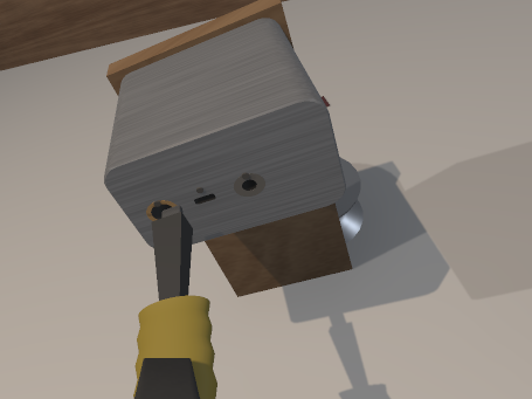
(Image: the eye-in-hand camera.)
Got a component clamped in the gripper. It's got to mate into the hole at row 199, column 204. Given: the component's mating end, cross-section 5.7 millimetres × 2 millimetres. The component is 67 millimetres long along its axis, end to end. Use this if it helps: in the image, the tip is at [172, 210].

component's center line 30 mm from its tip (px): [173, 310]
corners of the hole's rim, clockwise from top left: [193, 199], [213, 193], [216, 198], [196, 205]
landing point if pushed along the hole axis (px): [172, 195]

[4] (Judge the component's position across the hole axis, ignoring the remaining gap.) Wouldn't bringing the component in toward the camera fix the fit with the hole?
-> No

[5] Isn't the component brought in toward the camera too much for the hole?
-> Yes

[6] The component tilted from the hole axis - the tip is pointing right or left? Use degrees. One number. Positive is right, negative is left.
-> 0

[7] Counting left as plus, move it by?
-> -9.3 mm

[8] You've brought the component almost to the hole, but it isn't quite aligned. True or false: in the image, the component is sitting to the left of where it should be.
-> True

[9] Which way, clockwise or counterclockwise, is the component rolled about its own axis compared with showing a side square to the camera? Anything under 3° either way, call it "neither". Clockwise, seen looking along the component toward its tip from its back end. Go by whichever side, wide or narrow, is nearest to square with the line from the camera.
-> counterclockwise
